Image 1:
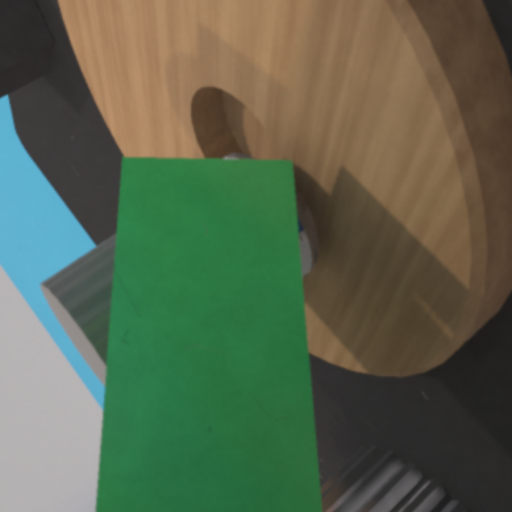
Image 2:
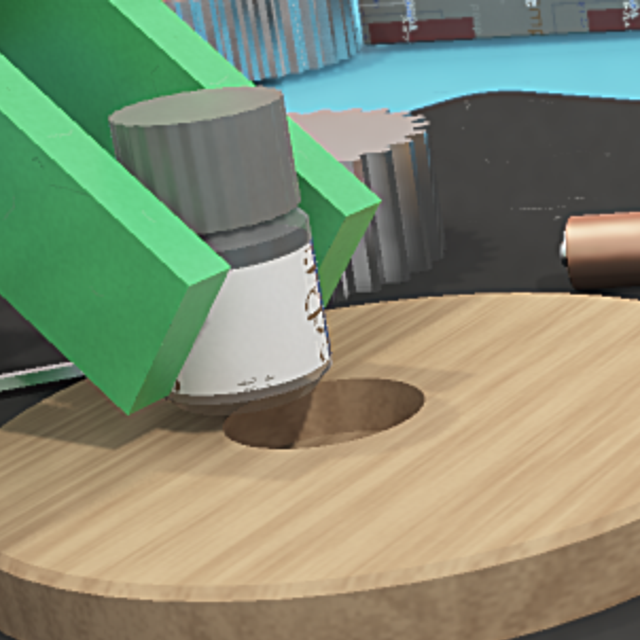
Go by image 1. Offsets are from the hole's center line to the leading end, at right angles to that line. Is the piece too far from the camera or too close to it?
Too close to the camera, by 4.5 mm.
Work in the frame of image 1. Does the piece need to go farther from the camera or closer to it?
Farther from the camera, by 4.5 mm.
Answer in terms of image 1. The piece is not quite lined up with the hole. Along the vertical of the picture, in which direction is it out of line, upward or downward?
Downward
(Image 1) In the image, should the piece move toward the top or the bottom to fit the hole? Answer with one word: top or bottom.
top
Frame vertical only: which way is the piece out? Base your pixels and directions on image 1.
Toward the bottom
